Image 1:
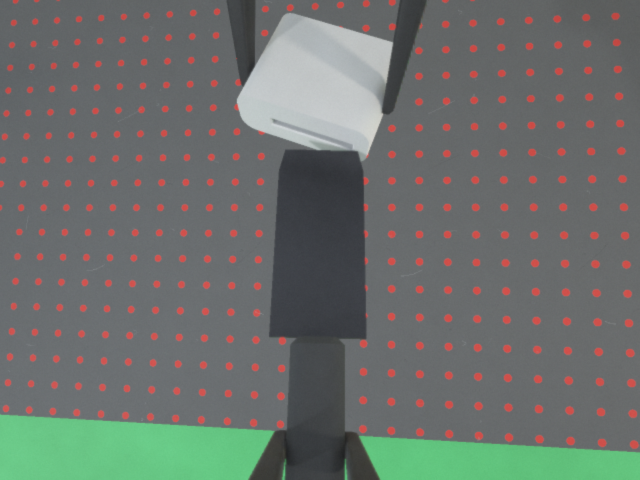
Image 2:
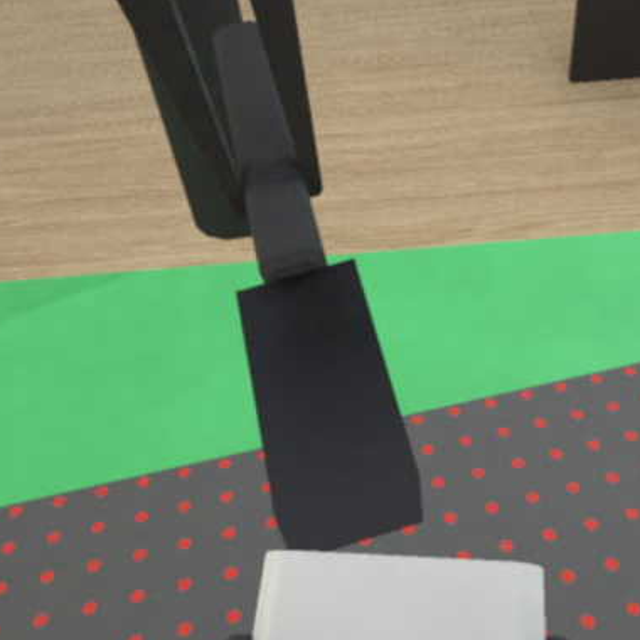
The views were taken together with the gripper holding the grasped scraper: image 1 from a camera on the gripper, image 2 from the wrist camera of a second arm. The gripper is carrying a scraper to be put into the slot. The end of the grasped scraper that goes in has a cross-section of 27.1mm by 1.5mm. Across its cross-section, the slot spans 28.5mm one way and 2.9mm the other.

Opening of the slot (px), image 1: (311, 134)
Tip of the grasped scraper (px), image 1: (321, 150)
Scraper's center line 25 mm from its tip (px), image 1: (320, 221)
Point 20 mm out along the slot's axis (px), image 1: (288, 184)
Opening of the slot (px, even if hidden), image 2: (384, 566)
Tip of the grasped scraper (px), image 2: (358, 541)
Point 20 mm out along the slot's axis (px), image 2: (393, 453)
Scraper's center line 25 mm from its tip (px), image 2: (328, 415)
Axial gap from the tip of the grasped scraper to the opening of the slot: 4.1 mm
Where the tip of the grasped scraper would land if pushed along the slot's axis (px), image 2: (356, 565)
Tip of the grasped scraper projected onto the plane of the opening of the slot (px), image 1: (326, 140)
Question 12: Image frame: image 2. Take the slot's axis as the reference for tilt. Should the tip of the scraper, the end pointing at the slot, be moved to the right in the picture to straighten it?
No
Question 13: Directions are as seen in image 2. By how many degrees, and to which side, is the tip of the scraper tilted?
19° to the right
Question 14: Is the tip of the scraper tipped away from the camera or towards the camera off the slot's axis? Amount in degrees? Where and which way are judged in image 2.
Towards, 5°
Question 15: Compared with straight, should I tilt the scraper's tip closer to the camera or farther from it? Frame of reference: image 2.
Farther from the camera.
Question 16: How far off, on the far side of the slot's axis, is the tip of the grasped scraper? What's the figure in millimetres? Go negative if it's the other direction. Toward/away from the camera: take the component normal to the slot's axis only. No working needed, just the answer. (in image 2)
1.6
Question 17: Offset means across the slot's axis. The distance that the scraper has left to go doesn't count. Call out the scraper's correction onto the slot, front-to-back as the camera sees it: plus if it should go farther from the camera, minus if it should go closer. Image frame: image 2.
-1.6 mm
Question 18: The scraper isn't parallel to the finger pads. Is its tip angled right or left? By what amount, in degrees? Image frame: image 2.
0°
